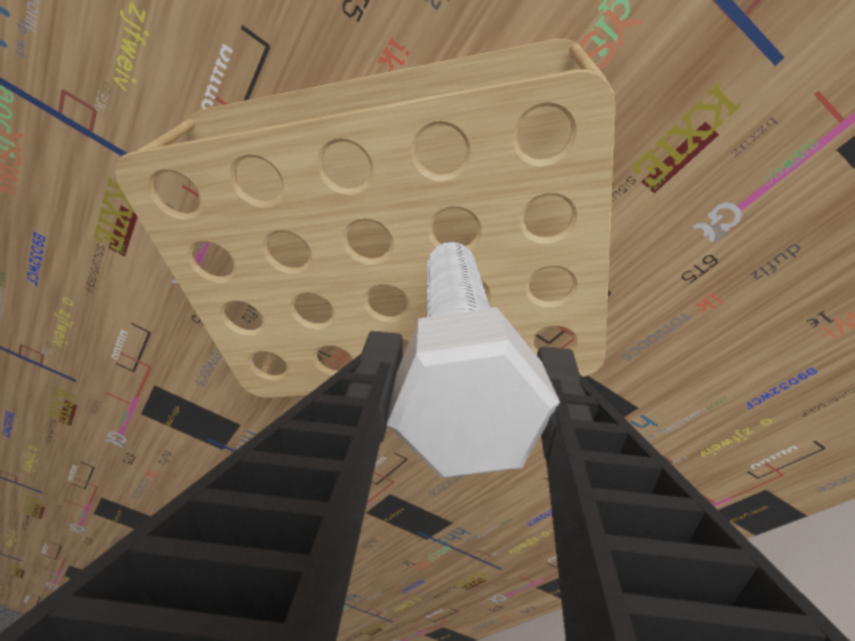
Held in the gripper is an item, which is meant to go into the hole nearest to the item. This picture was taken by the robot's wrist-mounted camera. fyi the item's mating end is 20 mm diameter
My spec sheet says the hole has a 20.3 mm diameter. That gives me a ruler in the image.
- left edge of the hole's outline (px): (431, 228)
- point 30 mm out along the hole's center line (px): (450, 267)
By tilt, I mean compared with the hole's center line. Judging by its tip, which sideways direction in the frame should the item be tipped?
Right
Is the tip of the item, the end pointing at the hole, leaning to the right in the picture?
No
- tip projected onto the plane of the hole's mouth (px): (453, 241)
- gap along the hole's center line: 19.3 mm
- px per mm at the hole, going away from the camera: 2.0
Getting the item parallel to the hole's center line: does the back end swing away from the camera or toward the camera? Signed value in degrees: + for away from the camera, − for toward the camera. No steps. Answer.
16
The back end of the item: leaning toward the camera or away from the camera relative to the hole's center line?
toward
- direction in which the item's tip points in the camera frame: [0.01, -0.39, 0.92]
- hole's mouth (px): (454, 231)
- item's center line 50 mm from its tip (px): (457, 308)
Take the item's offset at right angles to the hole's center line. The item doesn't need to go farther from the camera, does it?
No, it doesn't.
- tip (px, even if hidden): (451, 264)
